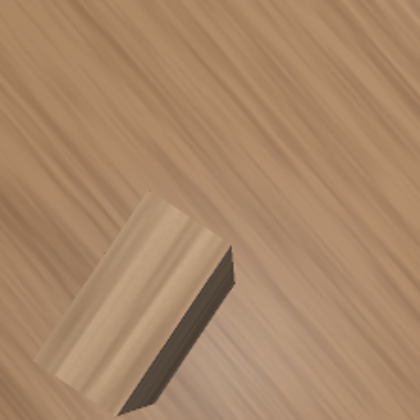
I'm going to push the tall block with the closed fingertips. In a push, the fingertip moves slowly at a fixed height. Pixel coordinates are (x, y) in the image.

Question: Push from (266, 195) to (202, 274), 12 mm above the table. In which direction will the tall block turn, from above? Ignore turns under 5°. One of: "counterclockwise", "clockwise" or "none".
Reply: none
